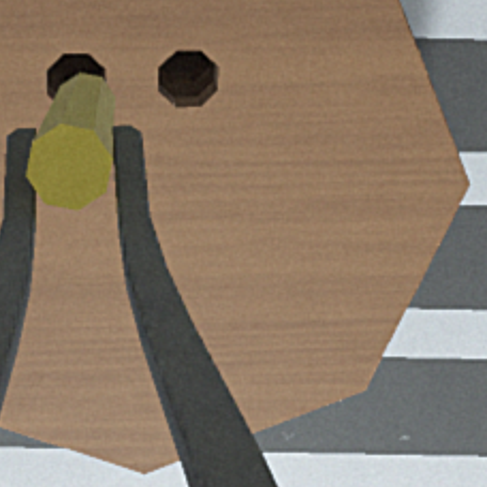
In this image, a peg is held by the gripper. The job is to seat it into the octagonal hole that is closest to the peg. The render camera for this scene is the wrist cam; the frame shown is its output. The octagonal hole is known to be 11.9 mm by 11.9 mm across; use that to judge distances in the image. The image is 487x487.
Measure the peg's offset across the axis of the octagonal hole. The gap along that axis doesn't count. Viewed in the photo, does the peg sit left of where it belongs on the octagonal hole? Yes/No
No
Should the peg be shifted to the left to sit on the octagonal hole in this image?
Yes
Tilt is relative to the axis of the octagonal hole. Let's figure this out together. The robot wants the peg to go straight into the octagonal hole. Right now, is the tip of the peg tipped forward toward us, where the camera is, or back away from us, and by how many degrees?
Back away from us, 14 degrees.
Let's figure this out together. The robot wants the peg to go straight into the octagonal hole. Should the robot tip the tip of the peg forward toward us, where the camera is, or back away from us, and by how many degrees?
Forward toward us, 14 degrees.
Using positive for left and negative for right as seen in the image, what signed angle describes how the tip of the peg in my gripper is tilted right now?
-2°
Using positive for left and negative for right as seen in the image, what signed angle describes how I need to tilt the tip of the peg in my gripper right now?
2°
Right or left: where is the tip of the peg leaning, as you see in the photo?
right
